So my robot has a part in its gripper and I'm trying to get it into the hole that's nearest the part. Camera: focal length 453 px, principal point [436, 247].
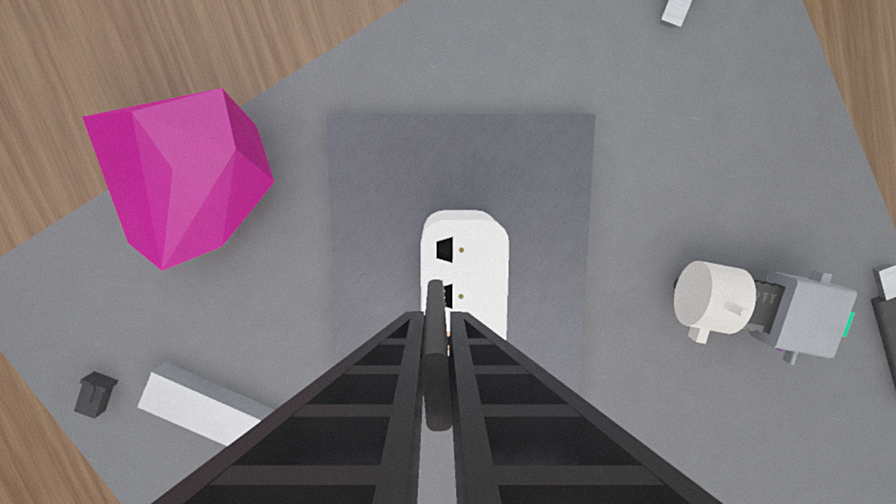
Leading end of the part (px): [436, 291]
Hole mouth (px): [444, 296]
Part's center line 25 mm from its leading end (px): [436, 316]
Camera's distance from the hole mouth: 15.9 cm
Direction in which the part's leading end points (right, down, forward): [0.00, -0.17, 0.98]
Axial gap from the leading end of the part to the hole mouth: 11.5 mm
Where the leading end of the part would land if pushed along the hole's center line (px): [436, 282]

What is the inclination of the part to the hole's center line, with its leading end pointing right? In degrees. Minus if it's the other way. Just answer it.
0

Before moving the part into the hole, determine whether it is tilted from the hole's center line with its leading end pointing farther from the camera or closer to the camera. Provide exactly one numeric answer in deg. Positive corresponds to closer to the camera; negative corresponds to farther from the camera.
0

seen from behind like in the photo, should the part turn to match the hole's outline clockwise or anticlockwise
clockwise

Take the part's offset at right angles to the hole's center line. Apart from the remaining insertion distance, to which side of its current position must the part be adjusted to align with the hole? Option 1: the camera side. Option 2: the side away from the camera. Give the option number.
2

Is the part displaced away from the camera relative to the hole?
No
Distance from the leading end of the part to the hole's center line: 5.7 mm
